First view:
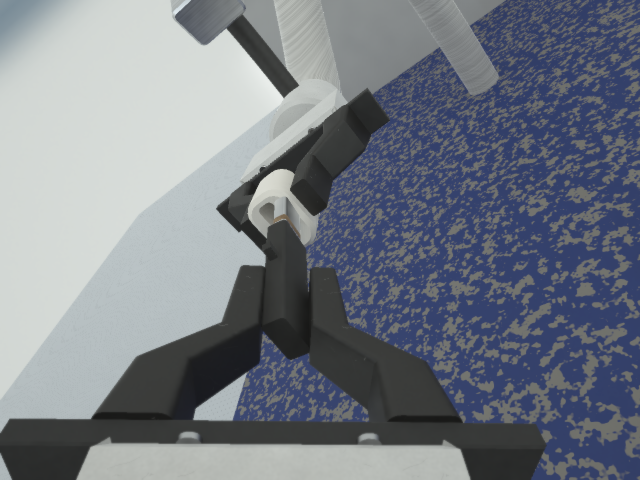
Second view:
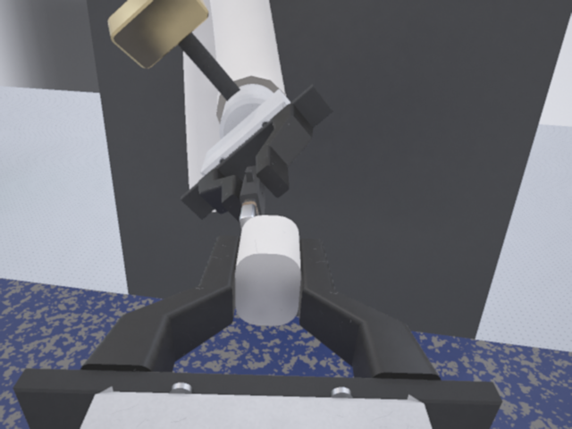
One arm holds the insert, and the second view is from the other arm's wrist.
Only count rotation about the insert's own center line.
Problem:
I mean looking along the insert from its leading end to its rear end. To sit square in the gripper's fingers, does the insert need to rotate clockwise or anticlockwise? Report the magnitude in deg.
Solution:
Anticlockwise, 31°
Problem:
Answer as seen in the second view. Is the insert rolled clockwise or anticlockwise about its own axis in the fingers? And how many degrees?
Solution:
Clockwise, 31°
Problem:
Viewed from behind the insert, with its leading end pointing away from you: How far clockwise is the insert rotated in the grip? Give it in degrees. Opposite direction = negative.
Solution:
-31
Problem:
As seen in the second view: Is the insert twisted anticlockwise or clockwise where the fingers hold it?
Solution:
Clockwise
